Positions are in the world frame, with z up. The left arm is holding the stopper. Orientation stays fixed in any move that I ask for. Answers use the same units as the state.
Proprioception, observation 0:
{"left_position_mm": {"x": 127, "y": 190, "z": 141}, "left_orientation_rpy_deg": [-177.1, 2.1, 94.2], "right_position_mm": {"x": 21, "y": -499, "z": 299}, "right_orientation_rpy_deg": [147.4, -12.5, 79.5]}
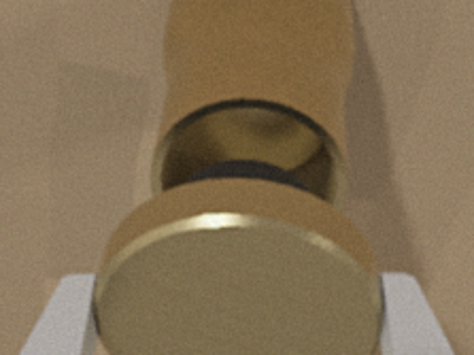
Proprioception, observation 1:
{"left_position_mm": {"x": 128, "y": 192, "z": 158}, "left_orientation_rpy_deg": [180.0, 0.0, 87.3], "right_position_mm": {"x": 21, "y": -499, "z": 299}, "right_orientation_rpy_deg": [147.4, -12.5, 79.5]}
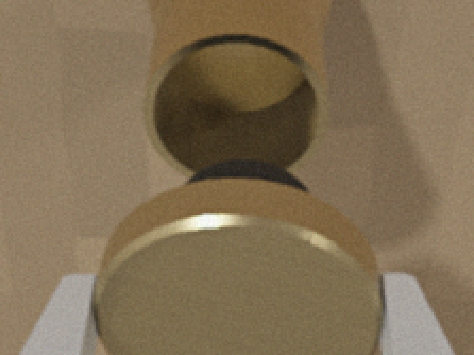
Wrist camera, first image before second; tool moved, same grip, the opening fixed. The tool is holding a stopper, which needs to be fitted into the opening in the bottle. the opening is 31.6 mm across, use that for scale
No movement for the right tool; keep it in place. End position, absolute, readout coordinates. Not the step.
{"x": 21, "y": -499, "z": 299}
